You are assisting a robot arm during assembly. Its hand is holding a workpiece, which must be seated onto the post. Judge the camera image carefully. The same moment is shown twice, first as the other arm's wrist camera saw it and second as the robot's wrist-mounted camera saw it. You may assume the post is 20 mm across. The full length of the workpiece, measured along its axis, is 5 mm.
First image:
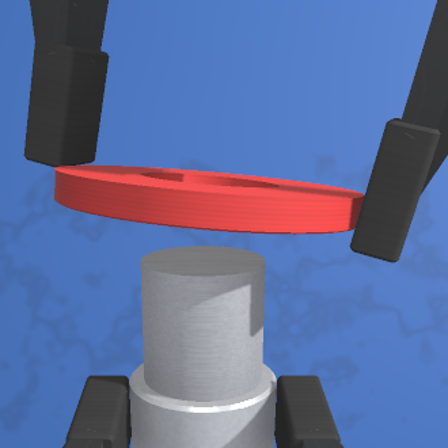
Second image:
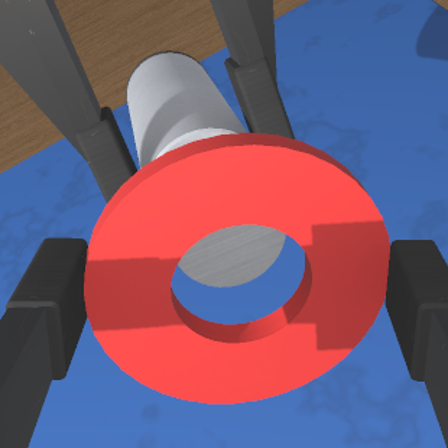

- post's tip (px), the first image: (203, 259)
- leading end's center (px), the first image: (207, 209)
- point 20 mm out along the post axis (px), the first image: (203, 130)
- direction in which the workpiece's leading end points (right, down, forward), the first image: [-0.08, 0.96, 0.25]
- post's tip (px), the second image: (229, 235)
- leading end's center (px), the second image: (238, 269)
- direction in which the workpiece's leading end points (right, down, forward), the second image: [-0.15, -0.41, 0.90]
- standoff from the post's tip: 7.8 mm
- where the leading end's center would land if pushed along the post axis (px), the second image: (228, 246)
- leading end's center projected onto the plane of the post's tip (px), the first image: (207, 256)
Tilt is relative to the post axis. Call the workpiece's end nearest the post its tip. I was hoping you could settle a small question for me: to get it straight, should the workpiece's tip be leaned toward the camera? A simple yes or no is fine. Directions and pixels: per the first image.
No
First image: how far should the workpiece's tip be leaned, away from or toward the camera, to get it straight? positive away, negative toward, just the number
+3.2°
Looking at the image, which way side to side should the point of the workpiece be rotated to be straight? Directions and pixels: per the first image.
Right
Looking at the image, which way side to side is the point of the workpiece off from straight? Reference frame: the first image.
Left
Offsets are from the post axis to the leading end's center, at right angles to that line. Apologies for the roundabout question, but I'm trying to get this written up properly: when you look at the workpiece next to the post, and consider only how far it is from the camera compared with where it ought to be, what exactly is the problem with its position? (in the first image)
It's too far from the camera
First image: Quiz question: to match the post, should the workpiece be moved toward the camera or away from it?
Toward it
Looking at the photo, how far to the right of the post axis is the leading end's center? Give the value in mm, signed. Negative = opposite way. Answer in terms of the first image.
+0.7
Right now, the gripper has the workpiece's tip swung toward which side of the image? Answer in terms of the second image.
Right
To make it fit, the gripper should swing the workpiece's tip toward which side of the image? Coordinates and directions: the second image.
Left
